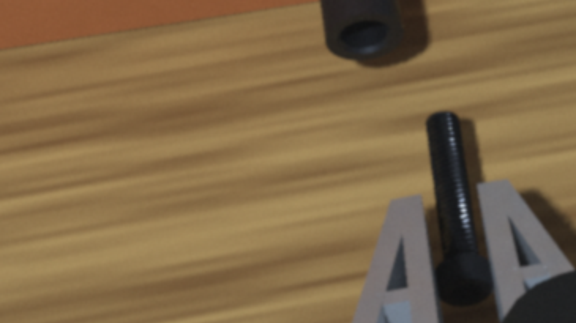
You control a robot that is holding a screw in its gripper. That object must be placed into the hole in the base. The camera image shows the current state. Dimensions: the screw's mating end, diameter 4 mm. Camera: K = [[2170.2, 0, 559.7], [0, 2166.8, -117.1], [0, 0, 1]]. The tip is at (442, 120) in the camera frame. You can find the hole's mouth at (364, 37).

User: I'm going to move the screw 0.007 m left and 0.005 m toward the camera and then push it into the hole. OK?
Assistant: No. Tilt the screw's tail end 3° away from the camera, pivoting on its tip. Then make that move, and push it straight in.
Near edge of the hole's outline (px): (362, 23)
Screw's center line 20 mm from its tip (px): (462, 268)
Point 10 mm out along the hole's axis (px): (375, 109)
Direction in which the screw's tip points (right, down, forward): [-0.15, -0.72, 0.68]
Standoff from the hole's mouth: 0.010 m
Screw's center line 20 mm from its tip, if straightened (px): (468, 273)
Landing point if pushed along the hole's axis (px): (430, 51)
